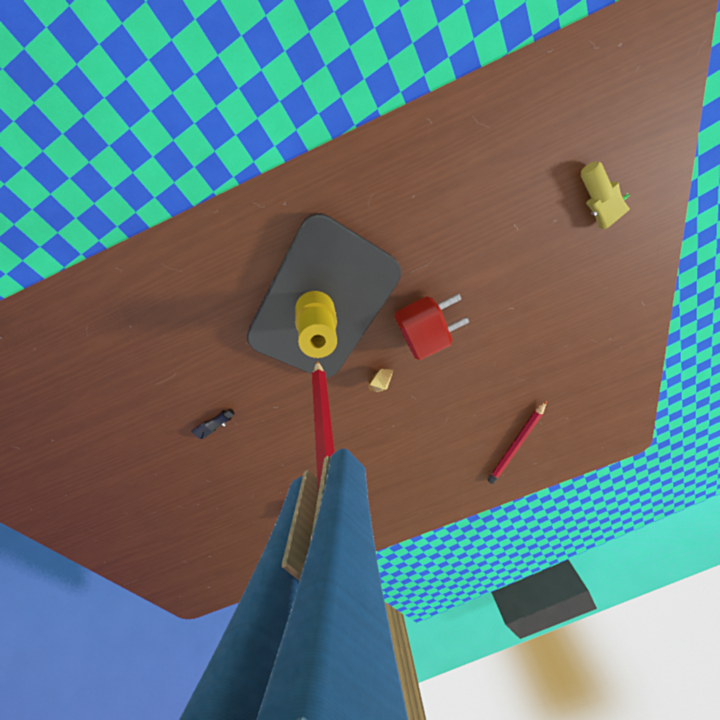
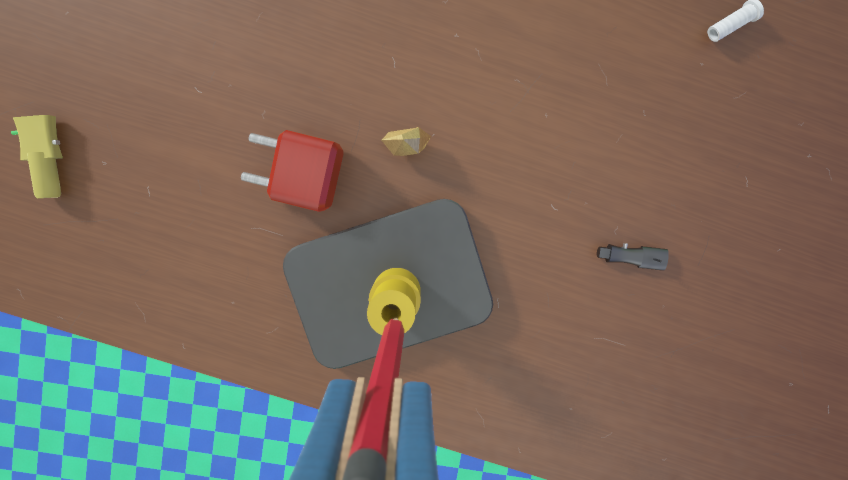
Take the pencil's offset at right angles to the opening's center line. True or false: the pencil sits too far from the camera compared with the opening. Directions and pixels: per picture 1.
True
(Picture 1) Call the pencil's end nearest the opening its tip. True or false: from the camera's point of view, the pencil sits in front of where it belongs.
False
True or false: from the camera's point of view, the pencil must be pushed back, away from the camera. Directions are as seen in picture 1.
False
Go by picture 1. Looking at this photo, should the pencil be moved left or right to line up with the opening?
It should be moved right.
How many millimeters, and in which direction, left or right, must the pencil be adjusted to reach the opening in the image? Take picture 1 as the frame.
1.2 mm, right
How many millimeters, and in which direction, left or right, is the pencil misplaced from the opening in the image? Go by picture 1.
1.2 mm, left
